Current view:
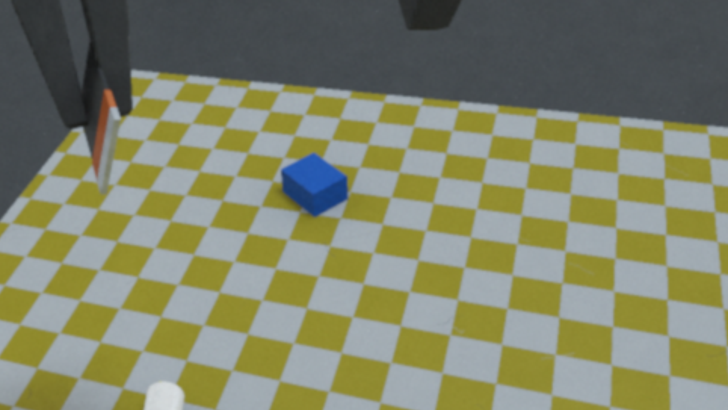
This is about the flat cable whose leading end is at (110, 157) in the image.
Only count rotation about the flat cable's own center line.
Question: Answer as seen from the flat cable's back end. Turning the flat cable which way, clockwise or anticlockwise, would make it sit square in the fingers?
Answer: Clockwise
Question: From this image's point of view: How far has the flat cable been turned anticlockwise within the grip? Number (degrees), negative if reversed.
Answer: -18
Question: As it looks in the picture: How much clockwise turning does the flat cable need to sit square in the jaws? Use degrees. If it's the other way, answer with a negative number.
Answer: -18
